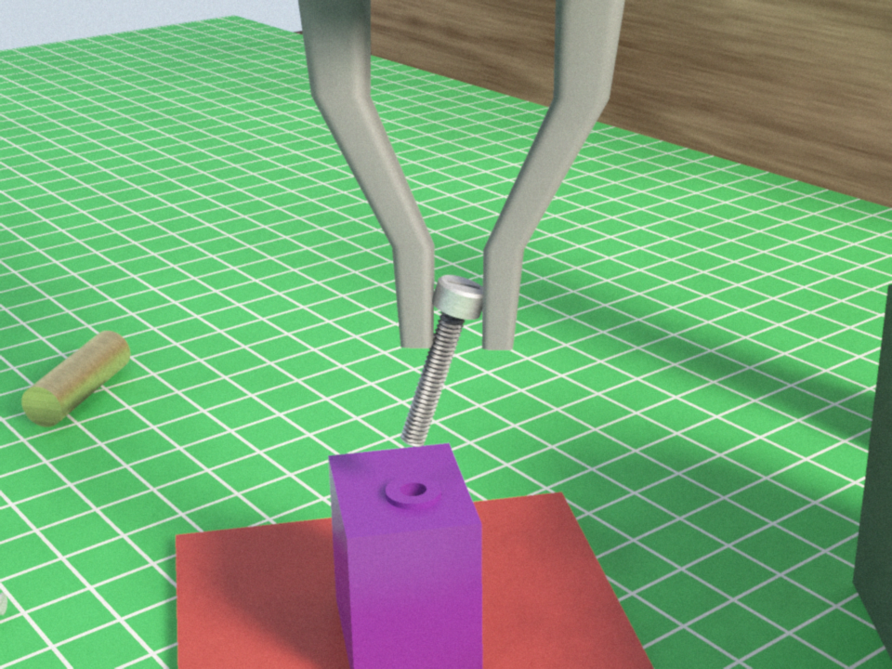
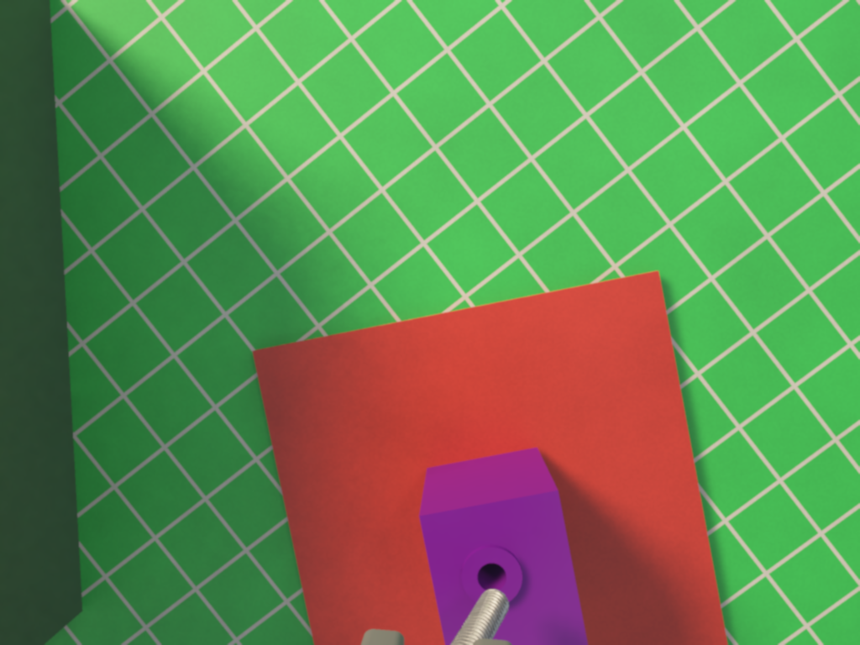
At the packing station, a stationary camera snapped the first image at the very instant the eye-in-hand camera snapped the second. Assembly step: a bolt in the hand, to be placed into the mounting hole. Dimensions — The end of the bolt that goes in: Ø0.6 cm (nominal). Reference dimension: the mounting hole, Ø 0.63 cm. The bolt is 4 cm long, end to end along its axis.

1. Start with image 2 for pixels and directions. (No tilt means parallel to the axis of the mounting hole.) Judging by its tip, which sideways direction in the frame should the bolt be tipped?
Left
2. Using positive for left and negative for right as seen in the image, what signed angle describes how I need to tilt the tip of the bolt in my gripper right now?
18.4°
